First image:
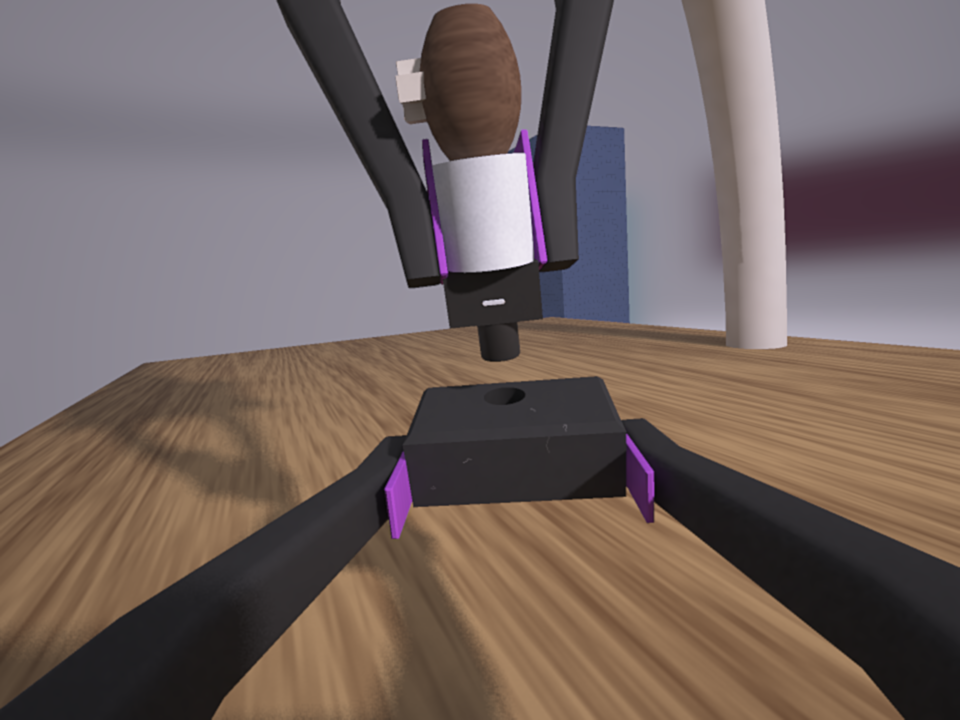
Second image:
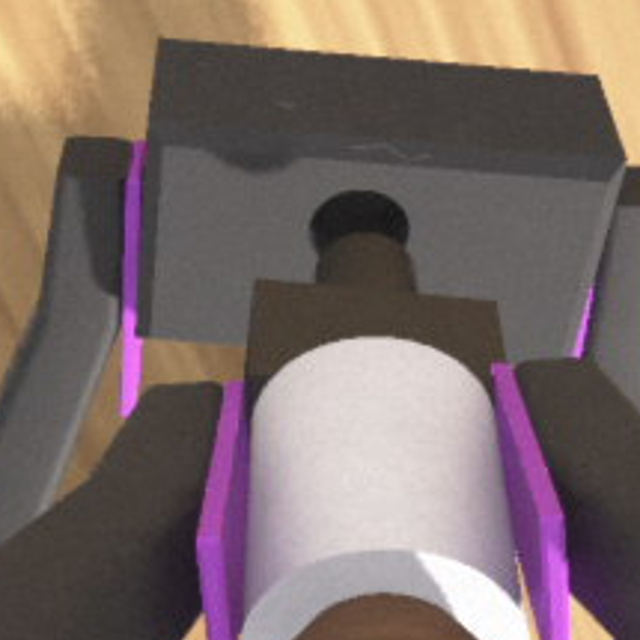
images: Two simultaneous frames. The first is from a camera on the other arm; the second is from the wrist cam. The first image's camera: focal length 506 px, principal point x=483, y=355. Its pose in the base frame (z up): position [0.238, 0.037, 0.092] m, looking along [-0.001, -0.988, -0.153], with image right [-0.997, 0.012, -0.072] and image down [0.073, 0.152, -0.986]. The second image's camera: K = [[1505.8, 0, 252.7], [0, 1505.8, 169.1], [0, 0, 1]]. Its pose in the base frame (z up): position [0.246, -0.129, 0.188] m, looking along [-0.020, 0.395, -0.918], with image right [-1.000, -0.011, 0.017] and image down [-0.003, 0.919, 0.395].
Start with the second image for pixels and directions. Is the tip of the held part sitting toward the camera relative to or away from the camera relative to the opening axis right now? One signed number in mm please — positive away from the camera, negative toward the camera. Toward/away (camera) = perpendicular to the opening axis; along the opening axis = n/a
-2
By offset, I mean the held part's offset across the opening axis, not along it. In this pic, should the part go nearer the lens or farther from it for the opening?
Farther
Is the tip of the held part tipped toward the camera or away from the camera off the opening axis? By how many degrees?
away, 2.2 deg
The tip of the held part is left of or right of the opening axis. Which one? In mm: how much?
0 mm
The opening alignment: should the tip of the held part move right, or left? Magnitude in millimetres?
0 mm
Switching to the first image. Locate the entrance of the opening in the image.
x=504, y=395
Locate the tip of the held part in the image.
x=500, y=355
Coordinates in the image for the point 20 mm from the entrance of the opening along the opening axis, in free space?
x=496, y=307
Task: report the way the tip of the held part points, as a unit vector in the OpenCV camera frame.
[0.12, 0.94, 0.31]
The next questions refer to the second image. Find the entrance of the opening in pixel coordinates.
x=359, y=231
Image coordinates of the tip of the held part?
x=365, y=272
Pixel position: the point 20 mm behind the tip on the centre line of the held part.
x=373, y=434
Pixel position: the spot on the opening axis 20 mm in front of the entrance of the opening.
x=370, y=382
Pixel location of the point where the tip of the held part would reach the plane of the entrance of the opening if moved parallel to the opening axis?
x=360, y=212
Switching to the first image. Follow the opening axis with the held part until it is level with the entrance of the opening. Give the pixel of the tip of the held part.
x=504, y=391
